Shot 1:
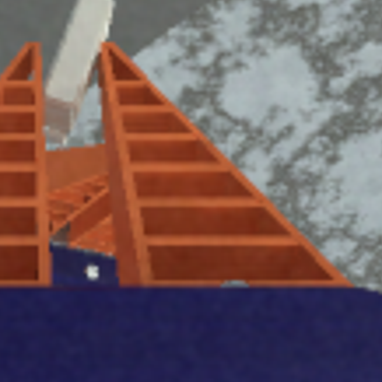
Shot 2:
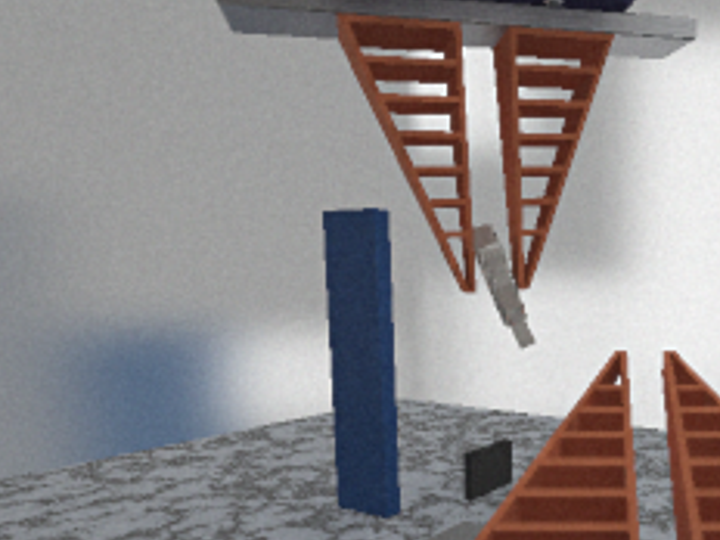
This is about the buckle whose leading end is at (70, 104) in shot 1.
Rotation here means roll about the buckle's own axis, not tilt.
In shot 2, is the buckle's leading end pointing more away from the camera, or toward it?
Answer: Toward
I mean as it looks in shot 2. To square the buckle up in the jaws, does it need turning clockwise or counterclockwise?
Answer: Clockwise
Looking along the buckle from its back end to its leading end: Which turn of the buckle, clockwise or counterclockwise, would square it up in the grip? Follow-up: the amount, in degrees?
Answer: Counterclockwise, 20°
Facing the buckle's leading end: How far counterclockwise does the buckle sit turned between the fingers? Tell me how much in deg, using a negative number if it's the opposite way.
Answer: 20
